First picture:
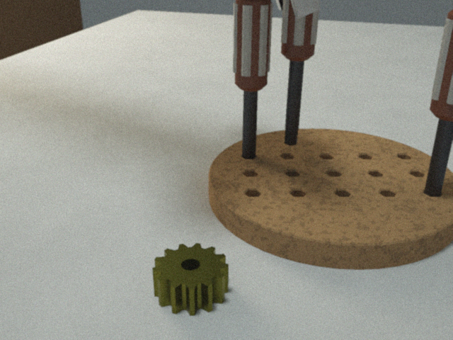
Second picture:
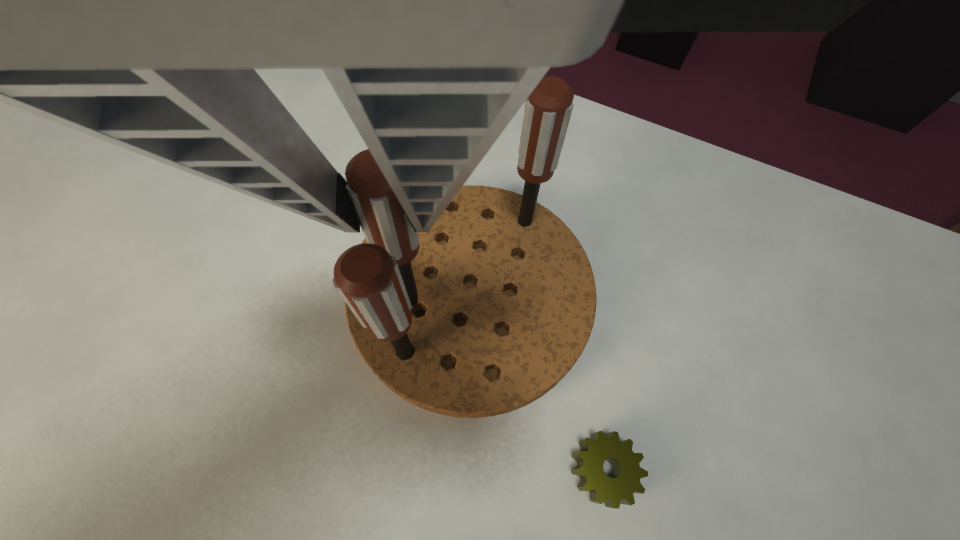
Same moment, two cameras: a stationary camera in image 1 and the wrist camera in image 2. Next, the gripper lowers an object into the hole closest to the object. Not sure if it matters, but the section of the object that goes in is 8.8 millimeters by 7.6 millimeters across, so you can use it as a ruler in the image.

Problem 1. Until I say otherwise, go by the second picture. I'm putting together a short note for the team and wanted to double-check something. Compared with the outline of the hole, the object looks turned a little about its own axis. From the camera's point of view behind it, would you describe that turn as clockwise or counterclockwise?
Counterclockwise
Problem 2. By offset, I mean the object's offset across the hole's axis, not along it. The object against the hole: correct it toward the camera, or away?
toward the camera
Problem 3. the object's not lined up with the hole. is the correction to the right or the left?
to the right
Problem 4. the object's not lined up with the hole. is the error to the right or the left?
to the left
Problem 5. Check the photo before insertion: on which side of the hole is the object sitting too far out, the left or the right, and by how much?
The left, 2.6 mm
